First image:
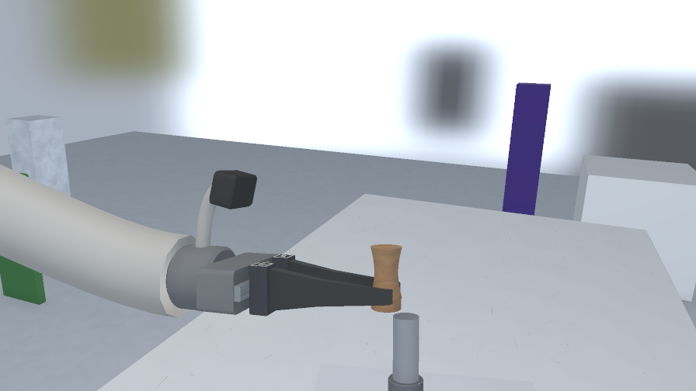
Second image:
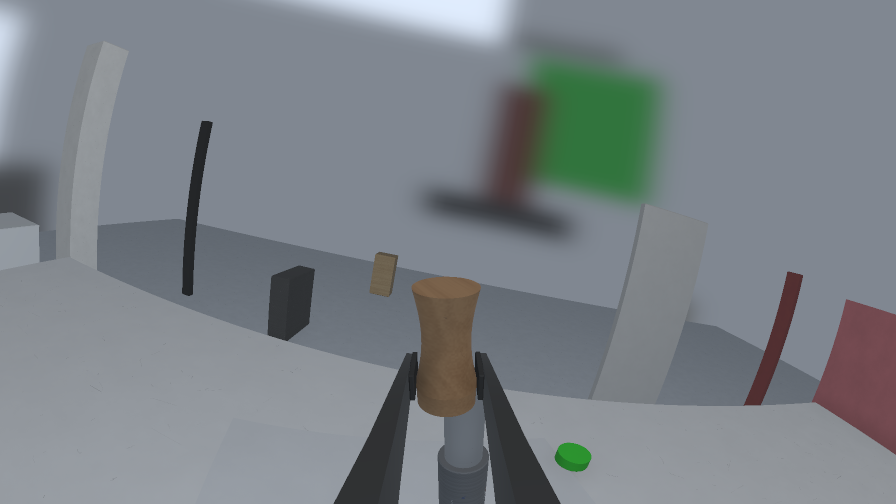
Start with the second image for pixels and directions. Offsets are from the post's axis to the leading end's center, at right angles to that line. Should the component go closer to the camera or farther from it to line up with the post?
Farther
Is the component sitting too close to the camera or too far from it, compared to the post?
Too close
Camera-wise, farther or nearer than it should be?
Nearer
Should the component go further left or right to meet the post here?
right
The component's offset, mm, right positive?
-8.7 mm
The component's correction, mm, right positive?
8.7 mm
